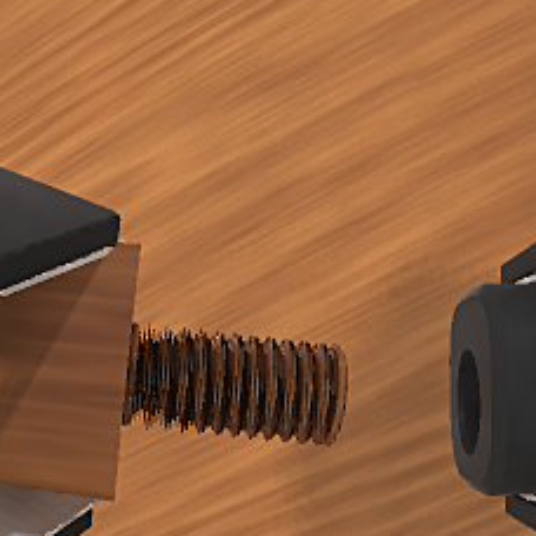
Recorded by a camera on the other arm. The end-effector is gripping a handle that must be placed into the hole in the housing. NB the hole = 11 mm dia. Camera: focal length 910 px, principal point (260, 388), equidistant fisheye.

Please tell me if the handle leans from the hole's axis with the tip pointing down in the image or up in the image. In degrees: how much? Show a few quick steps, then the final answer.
Tip at (335, 395)
20 mm back along its center line: (123, 373)
If it were straight, that would be at (125, 399)
The difference has a component of 25.3 px up in the image
At about 10.68 px/mm, that's 25.3 / 10.68 = 2.4 mm
Its rear end leans asin(2.4 / 20) = 7° that way, so its tip points down in the image
=> Down, 7°
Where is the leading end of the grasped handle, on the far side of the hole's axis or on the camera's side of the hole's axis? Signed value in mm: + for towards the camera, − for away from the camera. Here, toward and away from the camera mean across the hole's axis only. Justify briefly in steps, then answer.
Tip at (335, 395), hole at (468, 402)
Gap along the axis ≈ 13.9 mm
Pushed straight in, it lands at (478, 393)
Its miss has a component of 10.2 px towards the camera
Scale that way ≈ 2.23 px/mm
Offset = 10.2 / 2.23 = 4.6 mm
=> 4.6
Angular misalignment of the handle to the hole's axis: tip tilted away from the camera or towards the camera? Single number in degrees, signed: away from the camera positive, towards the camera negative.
10
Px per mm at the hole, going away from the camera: 2.1
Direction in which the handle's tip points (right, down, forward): [0.98, 0.10, 0.16]
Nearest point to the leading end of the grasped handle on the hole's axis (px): (331, 405)
